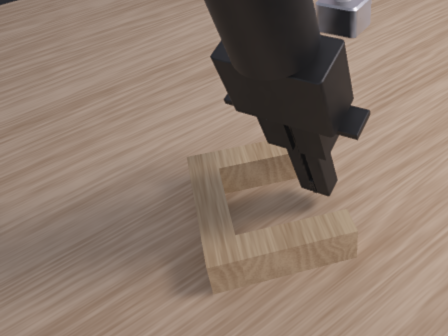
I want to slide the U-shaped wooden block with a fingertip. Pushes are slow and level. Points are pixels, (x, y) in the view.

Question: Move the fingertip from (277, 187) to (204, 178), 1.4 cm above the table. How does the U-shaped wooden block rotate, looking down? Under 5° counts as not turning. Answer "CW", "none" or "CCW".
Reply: CCW
